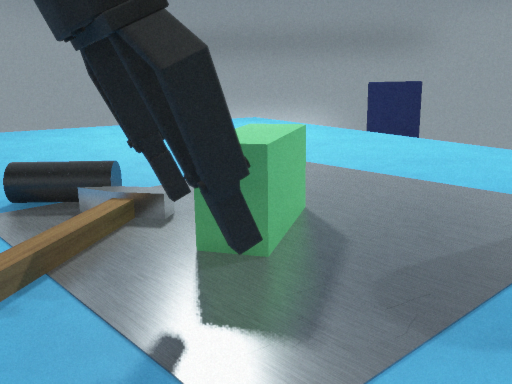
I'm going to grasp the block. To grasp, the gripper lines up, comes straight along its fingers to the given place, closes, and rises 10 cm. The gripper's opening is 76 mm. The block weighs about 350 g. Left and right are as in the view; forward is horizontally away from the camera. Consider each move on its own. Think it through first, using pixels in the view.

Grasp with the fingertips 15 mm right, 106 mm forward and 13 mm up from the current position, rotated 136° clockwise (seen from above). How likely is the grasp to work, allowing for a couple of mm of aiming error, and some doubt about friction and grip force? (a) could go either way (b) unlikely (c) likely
Open fingertips: (194, 148) and (301, 153)
Their height above the table: 59 mm
Way in: clear.
The fingers overlap it by 13 mm from their tips.
Width at the pads: 48 mm
Once gripped, the pads press on it about 5° from head-on.
Weight: about 350 g
Center of mass: (257, 179)
The pads can hold that.
Answer: c

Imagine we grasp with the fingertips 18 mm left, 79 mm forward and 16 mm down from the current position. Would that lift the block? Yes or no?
Open fingertips: (174, 192) and (212, 221)
Their height above the table: 30 mm
Way in: clear.
The fingers overlap it by 4 mm from their tips.
They meet a corner or a slope.
That's too steep for friction to hold.
Answer: No

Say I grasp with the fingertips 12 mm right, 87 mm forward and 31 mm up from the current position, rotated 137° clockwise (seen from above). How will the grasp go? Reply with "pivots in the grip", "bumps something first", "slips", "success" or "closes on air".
Open fingertips: (184, 125) and (298, 128)
Their height above the table: 77 mm
Way in: clear.
Between the pads: nothing. They close 7 mm short of it.
Answer: closes on air
